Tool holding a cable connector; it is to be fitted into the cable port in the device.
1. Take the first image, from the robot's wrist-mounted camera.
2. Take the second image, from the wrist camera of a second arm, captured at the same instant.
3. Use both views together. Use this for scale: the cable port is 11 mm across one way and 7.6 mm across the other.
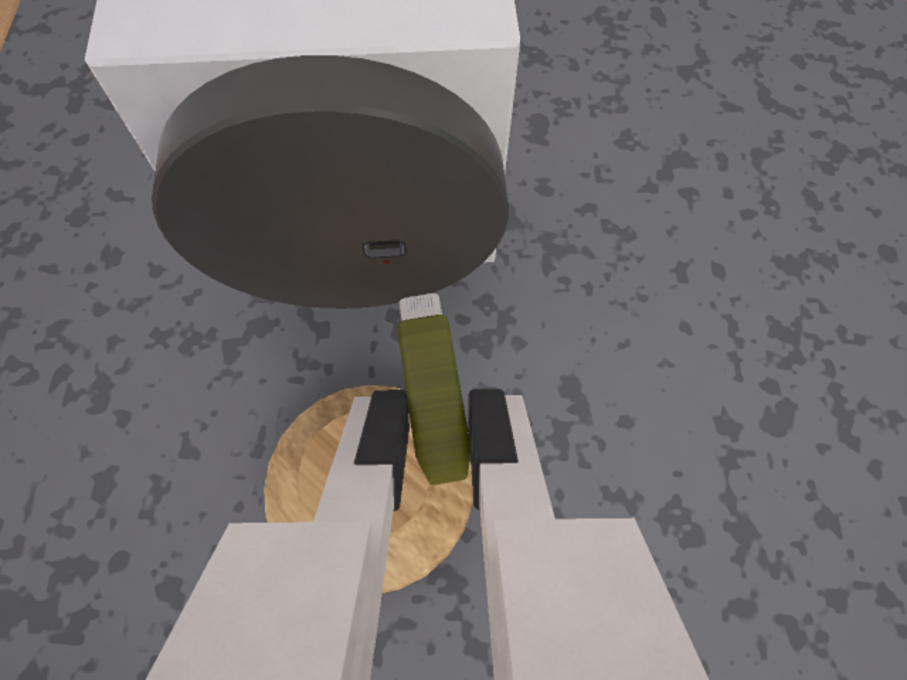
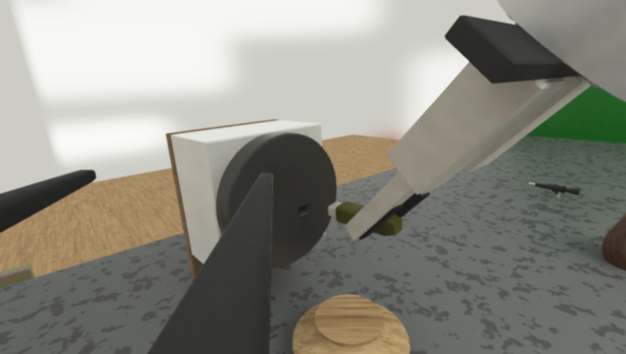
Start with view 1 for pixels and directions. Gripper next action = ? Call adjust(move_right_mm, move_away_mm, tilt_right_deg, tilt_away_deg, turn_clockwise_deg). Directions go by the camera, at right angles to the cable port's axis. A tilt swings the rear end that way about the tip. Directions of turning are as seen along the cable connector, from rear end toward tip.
adjust(-8.9, 4.4, -5, 0, 3)
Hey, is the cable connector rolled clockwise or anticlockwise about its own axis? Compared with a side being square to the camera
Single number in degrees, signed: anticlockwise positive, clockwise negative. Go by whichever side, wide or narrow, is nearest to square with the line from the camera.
1
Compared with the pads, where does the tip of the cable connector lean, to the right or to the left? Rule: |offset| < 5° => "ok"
left
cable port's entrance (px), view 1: (384, 249)
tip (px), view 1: (419, 301)
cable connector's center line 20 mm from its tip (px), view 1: (430, 370)
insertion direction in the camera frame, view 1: [-0.08, -0.91, 0.41]
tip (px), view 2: (333, 208)
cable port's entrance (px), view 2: (304, 210)
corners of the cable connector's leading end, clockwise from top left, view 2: (327, 206), (337, 200), (338, 210), (328, 216)
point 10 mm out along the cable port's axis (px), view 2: (313, 214)
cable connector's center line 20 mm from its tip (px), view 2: (357, 215)
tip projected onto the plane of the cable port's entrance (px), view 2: (313, 202)
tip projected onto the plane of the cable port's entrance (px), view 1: (415, 239)
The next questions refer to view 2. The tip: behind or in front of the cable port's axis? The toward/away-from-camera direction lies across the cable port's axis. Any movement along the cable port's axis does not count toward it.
behind
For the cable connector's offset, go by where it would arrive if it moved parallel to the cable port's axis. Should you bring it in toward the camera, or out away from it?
In toward the camera
